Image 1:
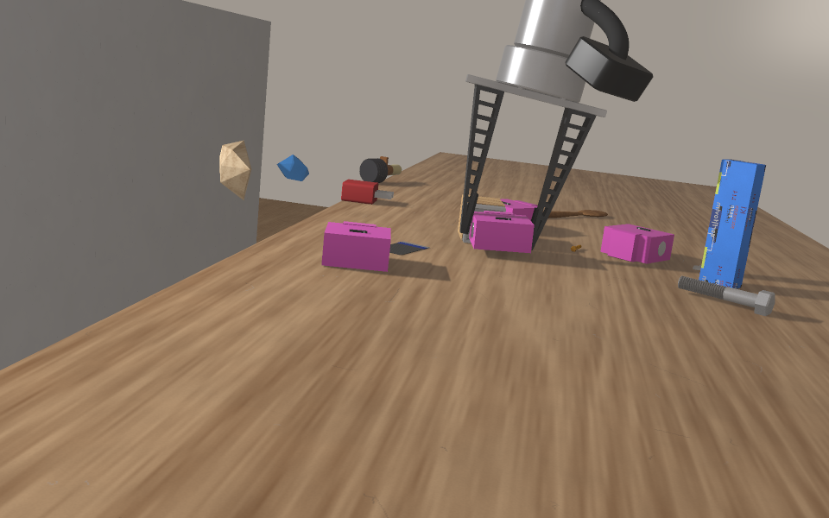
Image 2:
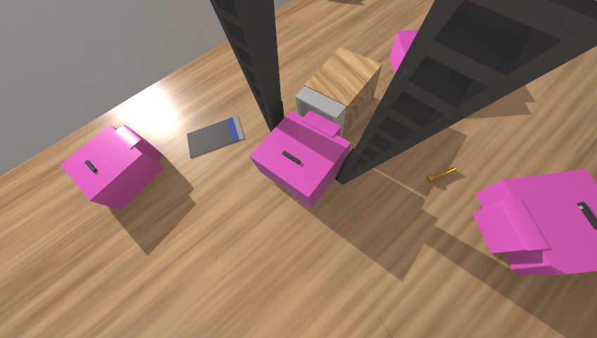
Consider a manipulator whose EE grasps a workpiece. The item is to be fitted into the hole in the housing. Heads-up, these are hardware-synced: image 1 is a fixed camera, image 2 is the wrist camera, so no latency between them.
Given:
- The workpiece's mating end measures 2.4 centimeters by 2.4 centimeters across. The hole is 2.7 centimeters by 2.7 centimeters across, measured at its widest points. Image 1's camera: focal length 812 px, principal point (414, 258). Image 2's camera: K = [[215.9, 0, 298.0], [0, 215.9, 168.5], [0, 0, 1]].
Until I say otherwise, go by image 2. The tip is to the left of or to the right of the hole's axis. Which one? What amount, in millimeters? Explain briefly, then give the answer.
Tip at (325, 128), hole at (315, 122)
Gap along the axis ≈ 1.5 mm
Pushed straight in, it lands at (327, 127)
Its miss has a component of 11.7 px right
Scale that way ≈ 1.45 px/mm
Offset = 11.7 / 1.45 = 8.1 mm
Answer: 8.1 mm right
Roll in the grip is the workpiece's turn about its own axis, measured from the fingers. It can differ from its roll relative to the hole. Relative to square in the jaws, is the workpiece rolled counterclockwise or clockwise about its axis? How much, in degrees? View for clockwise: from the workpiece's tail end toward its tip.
9 degrees counterclockwise
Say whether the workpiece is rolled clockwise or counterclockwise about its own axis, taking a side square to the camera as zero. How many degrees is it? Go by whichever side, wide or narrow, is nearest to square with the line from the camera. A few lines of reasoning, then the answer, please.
Across its tip, its midline runs from (312, 121) to (340, 136)
Square to the camera, that would run from (312, 118) to (338, 139)
So it's rolled about 24° counterclockwise
Answer: 24 degrees counterclockwise
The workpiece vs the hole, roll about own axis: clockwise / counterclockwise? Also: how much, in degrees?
2 degrees counterclockwise
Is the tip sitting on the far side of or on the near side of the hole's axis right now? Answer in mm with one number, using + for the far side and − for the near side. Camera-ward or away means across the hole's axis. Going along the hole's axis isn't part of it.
-5.4
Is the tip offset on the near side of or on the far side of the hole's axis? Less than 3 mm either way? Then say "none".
Near side
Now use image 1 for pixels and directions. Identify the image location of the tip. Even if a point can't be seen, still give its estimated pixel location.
(496, 225)
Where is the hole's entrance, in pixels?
(484, 225)
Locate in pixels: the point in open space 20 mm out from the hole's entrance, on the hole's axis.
(487, 230)
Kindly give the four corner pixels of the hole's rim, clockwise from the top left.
(470, 208), (502, 211), (498, 242), (467, 239)
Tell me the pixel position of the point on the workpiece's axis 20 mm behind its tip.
(499, 229)
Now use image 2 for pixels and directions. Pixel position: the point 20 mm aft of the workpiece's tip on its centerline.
(308, 150)
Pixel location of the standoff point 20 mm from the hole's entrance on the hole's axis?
(298, 142)
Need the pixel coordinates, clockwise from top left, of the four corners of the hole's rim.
(298, 100), (332, 118), (331, 142), (302, 125)
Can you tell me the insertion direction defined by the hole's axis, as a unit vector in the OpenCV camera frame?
[0.62, -0.74, 0.28]
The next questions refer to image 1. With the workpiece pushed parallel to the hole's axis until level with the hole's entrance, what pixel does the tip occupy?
(496, 224)
